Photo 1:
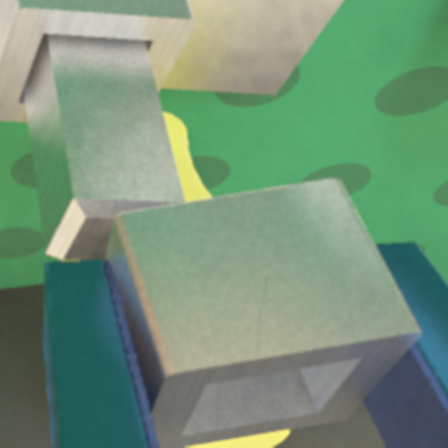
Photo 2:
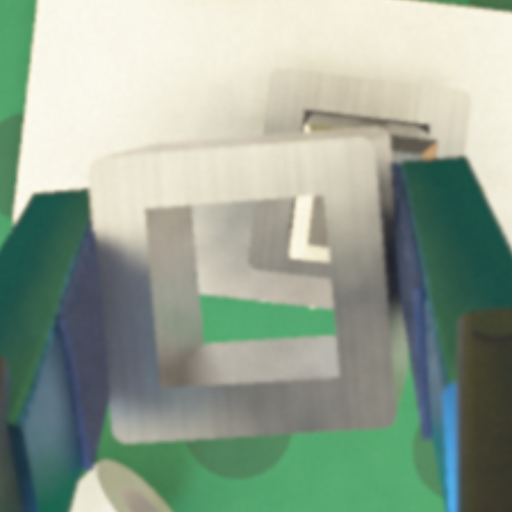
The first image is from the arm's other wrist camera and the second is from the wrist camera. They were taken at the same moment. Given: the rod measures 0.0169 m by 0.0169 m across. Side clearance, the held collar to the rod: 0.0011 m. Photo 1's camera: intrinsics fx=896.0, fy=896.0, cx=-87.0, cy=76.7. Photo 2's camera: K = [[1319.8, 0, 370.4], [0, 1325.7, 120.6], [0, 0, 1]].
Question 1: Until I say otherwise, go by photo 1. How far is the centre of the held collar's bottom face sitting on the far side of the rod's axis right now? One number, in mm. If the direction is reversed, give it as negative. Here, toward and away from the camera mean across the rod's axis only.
-3
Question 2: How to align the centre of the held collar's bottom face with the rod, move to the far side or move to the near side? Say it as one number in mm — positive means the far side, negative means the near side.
3
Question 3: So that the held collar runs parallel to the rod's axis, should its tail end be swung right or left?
left
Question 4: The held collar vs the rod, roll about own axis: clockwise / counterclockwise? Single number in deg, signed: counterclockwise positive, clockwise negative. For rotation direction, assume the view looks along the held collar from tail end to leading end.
12
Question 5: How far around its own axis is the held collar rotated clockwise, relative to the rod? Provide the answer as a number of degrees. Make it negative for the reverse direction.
-12
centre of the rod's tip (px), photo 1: (115, 240)
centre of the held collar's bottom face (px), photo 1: (207, 250)
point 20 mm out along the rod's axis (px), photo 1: (139, 371)
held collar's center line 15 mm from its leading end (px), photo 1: (247, 351)
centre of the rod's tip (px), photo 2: (364, 200)
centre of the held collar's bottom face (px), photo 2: (274, 260)
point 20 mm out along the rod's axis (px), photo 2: (367, 217)
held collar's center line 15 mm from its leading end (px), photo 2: (252, 281)
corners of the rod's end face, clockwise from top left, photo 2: (319, 142), (421, 154), (409, 257), (306, 245)
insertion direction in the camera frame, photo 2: [-0.02, -0.03, 1.00]
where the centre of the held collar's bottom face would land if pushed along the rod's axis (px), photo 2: (276, 254)
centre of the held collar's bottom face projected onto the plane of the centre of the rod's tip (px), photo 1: (198, 216)
